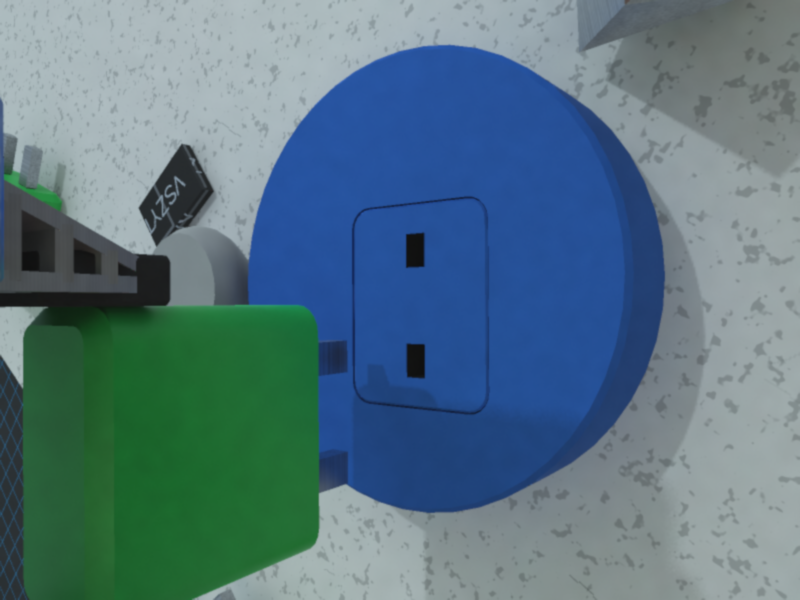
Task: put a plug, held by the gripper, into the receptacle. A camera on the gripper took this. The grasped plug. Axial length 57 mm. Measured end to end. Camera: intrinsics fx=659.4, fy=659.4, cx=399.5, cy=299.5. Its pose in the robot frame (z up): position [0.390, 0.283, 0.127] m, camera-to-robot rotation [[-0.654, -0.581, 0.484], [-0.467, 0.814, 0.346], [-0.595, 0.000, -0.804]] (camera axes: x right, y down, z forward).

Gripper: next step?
Move the plug 19.1 mm up in the image and 15.2 mm toward the camera. Then slide it straight in.
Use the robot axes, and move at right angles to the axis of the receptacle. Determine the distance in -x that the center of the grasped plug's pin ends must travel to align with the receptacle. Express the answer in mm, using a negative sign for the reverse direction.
-2.2
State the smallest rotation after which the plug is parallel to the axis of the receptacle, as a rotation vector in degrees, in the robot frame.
[0, 0, 0]
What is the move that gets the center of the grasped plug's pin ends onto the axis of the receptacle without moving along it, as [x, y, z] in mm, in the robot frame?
[2.2, -24.3, 0.0]
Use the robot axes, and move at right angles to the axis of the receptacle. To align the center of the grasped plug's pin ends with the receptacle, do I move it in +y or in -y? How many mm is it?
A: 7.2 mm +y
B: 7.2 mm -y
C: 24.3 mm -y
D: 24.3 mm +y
C
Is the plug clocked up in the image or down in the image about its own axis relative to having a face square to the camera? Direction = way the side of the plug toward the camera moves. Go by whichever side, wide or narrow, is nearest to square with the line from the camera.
down
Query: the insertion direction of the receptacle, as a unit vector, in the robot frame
[0.00, 0.00, -1.00]
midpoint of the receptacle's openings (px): (415, 305)
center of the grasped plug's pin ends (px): (341, 410)
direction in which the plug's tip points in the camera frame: [0.60, 0.00, 0.80]
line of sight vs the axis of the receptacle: 35 degrees
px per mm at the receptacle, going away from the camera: 4.1
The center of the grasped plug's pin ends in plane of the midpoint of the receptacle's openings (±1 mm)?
no
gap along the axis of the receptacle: 8.1 mm
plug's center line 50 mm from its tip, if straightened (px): (102, 459)
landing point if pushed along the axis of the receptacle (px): (367, 405)
